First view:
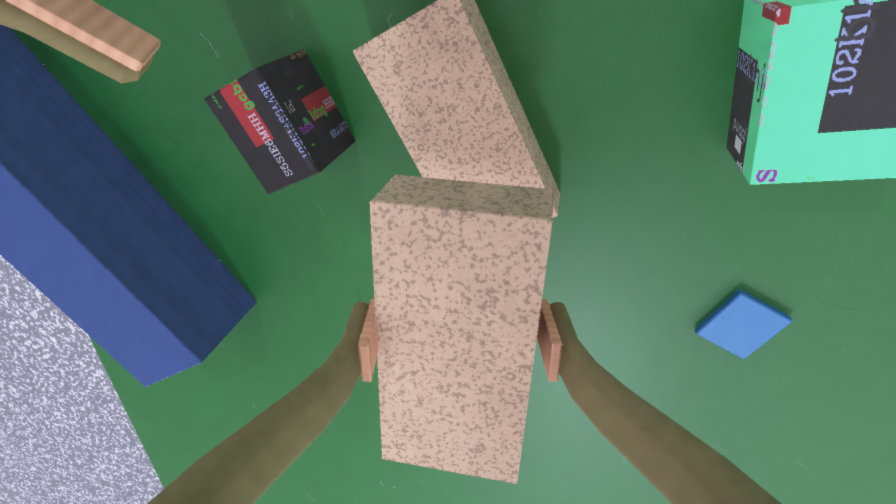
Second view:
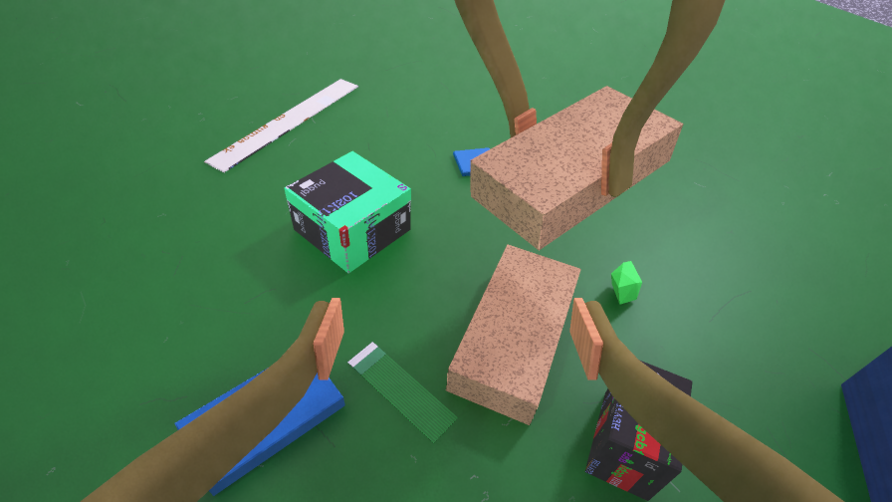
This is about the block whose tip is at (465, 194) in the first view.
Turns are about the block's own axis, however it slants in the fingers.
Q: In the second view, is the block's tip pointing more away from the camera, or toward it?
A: toward

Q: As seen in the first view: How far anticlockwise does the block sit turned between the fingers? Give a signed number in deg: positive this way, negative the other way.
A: -11

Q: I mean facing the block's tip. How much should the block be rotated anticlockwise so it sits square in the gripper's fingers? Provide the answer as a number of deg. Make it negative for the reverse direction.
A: 11
